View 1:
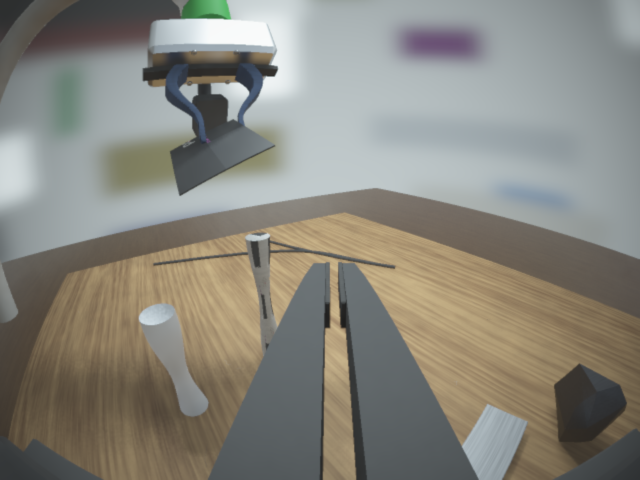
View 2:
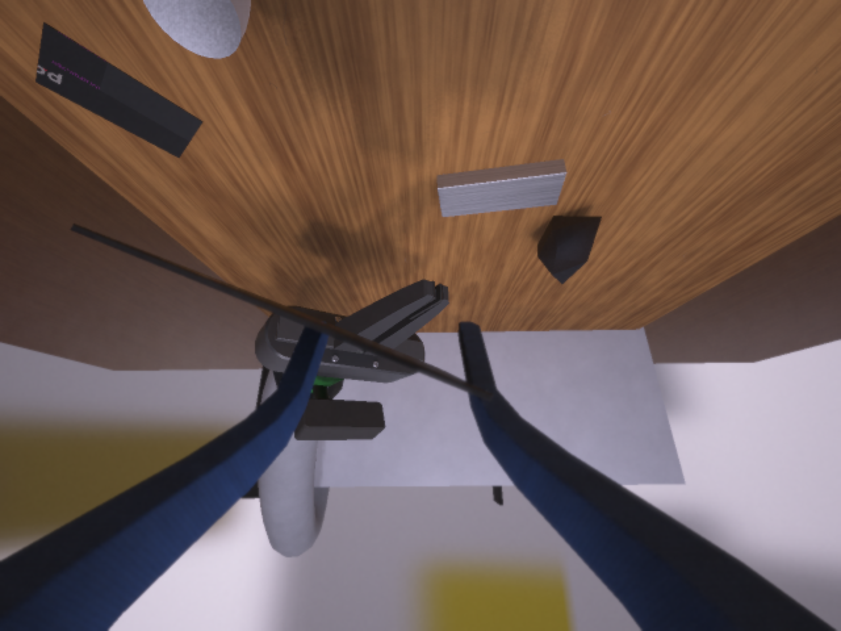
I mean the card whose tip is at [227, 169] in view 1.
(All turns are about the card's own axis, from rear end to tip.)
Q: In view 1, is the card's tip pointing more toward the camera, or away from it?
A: toward
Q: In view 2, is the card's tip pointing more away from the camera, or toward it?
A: away
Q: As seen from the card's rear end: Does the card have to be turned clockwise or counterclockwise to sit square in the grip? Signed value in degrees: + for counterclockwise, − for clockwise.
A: +22.1
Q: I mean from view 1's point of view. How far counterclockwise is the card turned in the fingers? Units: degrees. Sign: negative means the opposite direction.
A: +22.1
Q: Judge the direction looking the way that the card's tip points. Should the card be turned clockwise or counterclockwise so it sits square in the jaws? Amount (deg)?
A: counterclockwise, 22.1 degrees
